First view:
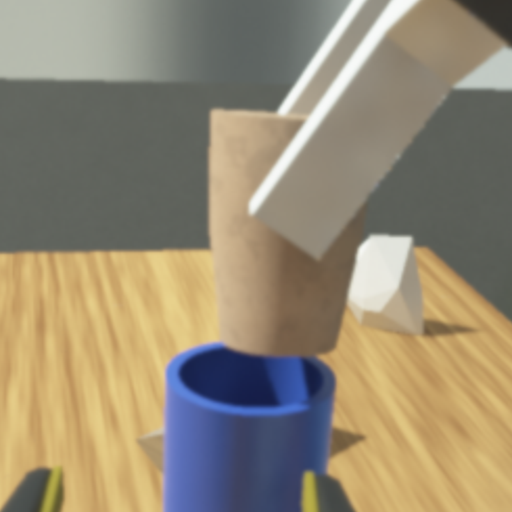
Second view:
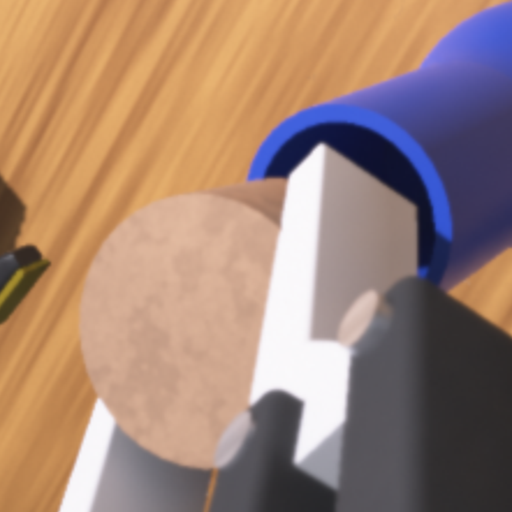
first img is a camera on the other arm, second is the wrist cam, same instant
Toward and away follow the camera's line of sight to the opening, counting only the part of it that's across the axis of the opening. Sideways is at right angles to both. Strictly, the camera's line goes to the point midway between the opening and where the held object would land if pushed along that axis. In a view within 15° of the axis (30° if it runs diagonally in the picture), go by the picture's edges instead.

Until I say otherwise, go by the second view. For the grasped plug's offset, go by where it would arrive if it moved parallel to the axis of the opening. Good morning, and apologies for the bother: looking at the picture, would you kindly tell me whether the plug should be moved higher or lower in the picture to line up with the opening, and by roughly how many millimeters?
Higher, by 4 mm
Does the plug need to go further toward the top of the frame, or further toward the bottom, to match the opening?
Further toward the top
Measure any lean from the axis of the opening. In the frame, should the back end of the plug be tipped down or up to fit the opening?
down
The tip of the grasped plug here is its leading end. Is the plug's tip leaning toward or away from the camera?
It's leaning away from the camera.
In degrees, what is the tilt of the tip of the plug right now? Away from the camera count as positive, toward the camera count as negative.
+9°
